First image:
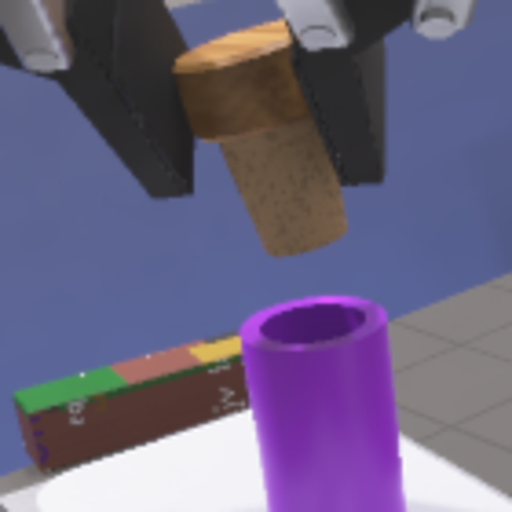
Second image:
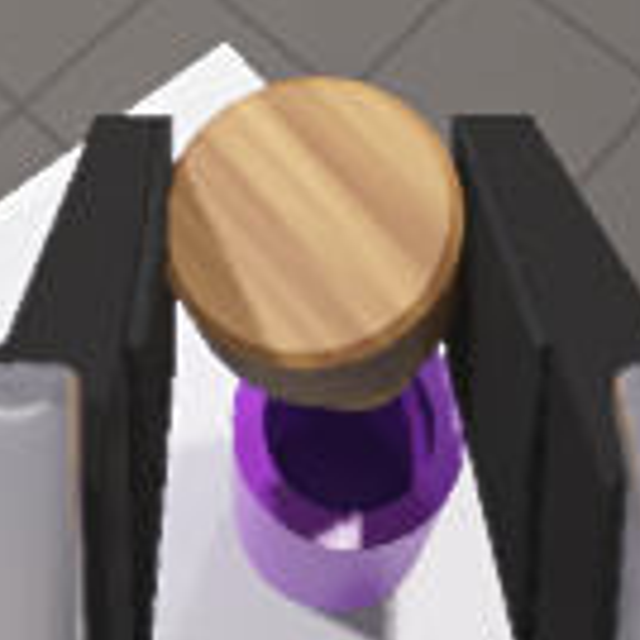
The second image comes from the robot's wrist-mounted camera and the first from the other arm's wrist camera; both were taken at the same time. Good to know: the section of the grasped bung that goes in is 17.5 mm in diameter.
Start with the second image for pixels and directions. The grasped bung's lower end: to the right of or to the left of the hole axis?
Left

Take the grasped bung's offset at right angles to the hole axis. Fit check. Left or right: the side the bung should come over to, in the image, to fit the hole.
Right

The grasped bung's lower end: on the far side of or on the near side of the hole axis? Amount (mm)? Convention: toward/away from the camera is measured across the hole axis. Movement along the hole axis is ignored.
4.5 mm to the far side

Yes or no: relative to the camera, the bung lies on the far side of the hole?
Yes

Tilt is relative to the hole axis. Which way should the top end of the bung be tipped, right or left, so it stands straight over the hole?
It should be tipped right.
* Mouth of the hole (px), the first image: (312, 323)
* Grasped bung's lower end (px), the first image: (307, 240)
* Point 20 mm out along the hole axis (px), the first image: (297, 204)
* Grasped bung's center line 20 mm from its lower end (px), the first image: (270, 120)
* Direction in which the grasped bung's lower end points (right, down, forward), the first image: [0.27, 0.85, 0.45]
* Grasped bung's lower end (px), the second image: (352, 338)
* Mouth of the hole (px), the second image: (348, 422)
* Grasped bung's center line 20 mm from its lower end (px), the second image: (326, 266)
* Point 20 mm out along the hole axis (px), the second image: (361, 363)
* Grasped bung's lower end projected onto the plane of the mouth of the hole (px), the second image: (345, 376)
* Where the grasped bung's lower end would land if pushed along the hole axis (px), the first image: (316, 312)

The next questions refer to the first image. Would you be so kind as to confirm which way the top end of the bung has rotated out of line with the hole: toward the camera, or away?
Away

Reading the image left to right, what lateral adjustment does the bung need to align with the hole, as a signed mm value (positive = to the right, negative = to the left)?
-0.8 mm
